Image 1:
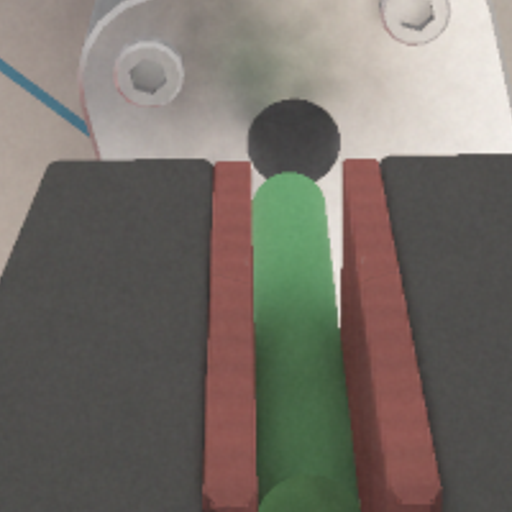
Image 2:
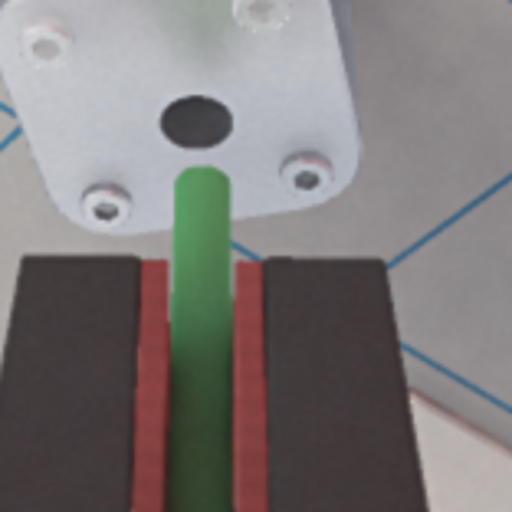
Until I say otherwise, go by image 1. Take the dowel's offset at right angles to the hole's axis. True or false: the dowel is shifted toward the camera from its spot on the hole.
False
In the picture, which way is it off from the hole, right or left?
left
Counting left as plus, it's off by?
0.6 mm
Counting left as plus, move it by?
-0.6 mm
